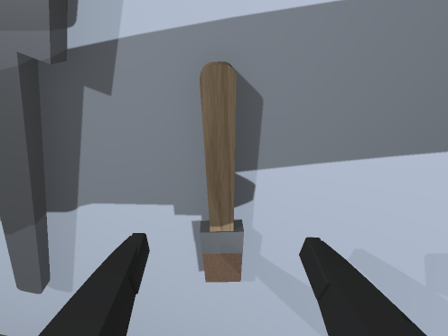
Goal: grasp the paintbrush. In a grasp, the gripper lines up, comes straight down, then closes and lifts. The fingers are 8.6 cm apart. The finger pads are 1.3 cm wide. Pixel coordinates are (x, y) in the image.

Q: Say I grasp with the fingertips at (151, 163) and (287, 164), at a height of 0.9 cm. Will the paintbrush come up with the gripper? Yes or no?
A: Yes
